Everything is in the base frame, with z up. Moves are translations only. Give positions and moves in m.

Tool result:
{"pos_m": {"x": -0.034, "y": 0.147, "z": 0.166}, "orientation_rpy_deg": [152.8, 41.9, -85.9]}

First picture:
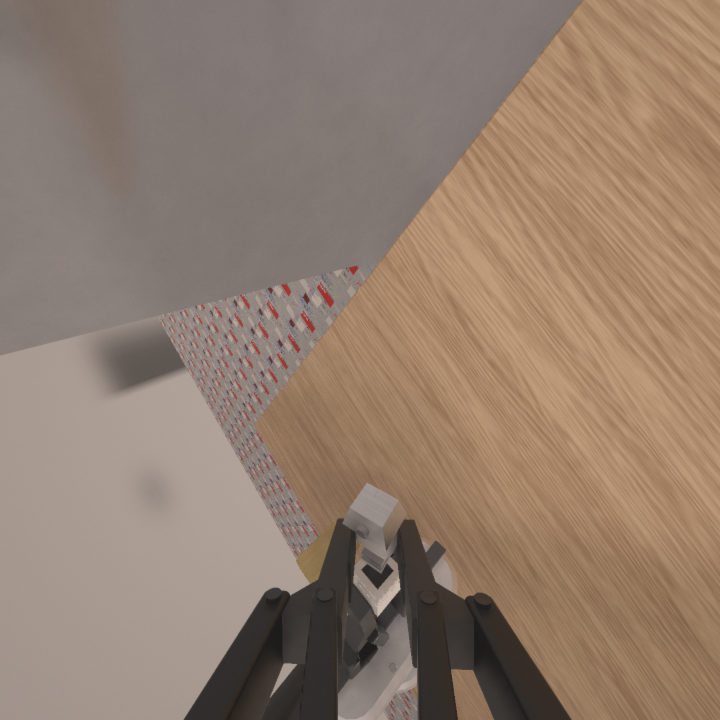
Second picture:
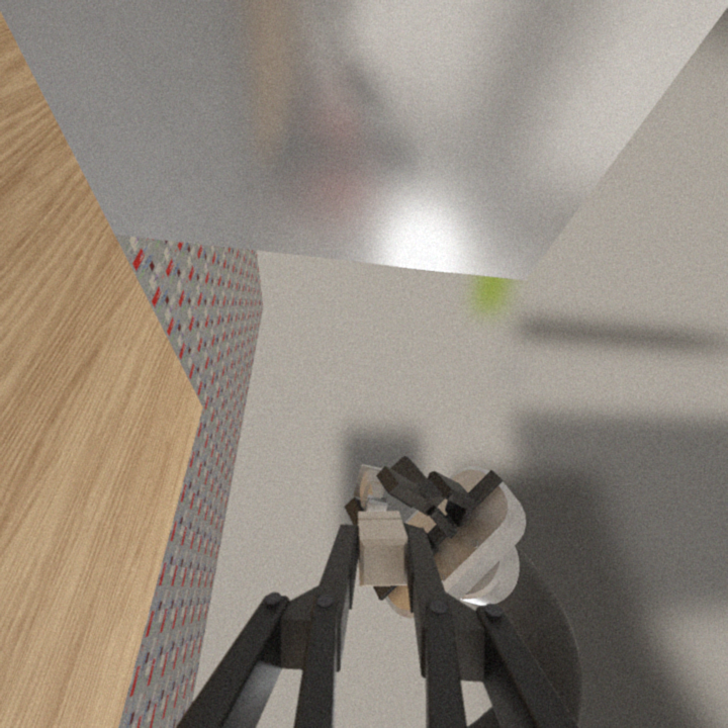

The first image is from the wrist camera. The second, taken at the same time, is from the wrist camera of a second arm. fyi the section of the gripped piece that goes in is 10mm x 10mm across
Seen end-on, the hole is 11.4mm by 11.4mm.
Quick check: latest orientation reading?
[152.8, 41.9, -85.9]
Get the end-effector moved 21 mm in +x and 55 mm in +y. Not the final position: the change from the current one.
{"x": 0.021, "y": 0.055, "z": 0.000}
